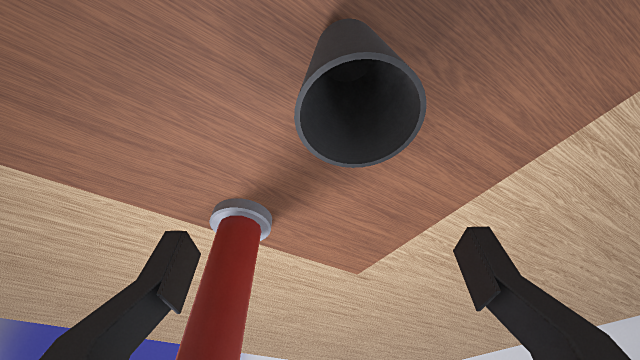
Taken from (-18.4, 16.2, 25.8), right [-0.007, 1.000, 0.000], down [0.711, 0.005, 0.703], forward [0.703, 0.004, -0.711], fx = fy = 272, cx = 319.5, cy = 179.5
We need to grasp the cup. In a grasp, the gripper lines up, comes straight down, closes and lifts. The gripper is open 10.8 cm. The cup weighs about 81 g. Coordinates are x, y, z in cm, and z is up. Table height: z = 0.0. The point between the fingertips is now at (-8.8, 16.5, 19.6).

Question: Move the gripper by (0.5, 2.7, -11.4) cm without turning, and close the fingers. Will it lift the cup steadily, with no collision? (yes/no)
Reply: yes

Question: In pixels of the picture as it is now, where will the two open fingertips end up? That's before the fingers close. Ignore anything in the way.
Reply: (285, 109) and (435, 105)

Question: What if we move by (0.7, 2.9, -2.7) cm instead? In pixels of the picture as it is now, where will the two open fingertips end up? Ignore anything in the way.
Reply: (274, 204) and (493, 200)

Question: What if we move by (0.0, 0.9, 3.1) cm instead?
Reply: (189, 324) and (520, 321)

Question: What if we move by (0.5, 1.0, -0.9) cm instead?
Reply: (227, 231) and (470, 227)

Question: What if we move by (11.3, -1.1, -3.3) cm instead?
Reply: (239, 285) and (376, 283)

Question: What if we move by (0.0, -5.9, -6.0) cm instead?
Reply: (125, 150) and (315, 147)

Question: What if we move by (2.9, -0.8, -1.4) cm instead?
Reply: (206, 249) and (413, 246)

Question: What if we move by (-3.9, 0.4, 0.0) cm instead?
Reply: (169, 174) and (520, 167)

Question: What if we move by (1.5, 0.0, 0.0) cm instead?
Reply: (205, 261) and (446, 258)
